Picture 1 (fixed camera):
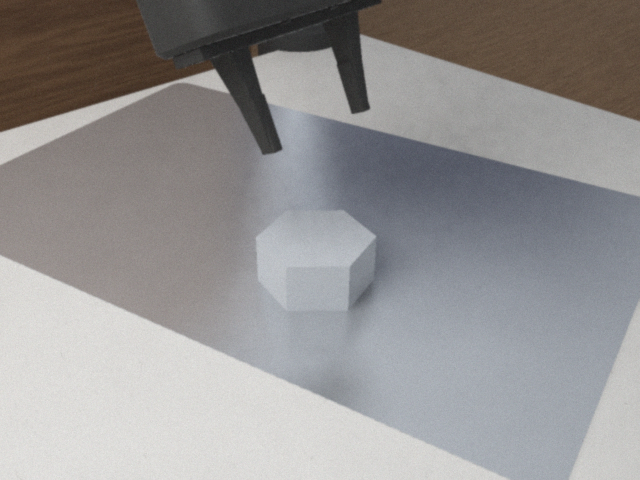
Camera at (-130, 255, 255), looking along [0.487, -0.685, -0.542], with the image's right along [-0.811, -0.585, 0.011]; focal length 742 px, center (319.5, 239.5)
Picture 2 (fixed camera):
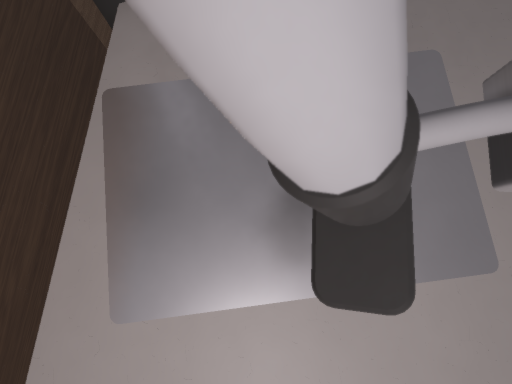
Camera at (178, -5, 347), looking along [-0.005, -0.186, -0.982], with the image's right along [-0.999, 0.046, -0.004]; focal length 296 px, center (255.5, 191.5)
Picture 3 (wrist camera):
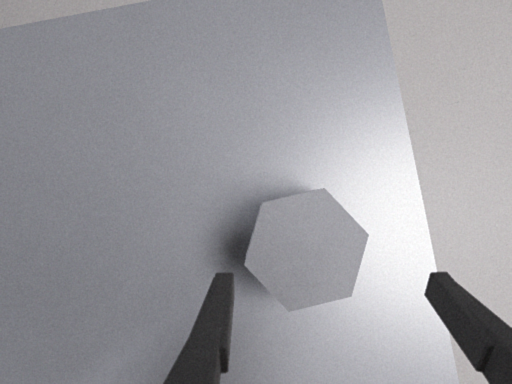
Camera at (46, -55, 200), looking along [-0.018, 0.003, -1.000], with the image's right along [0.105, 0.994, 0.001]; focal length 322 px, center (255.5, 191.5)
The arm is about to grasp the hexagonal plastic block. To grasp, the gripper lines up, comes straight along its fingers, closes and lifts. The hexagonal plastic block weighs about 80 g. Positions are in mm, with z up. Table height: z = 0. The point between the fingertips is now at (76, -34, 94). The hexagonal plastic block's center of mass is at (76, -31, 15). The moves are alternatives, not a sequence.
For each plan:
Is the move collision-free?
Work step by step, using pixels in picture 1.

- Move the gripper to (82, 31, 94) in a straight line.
Path of the gripper's tip: (319, 130) to (227, 173)
Height above the table: 94 mm to 94 mm
Nothing is in the way.
Answer: Yes

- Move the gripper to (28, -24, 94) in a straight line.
Path of the gripper's tip: (319, 130) to (389, 163)
Height above the table: 94 mm to 94 mm
Nothing is in the way.
Answer: Yes

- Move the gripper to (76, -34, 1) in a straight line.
Path of the gripper's tip: (319, 130) to (317, 275)
Height above the table: 94 mm to 1 mm
After 62 mm, a finger hits the hexagonal plastic block at (273, 255).
Answer: No

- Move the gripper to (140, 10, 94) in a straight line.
Path of the gripper's tip: (319, 130) to (172, 127)
Height above the table: 94 mm to 94 mm
Nothing is in the way.
Answer: Yes
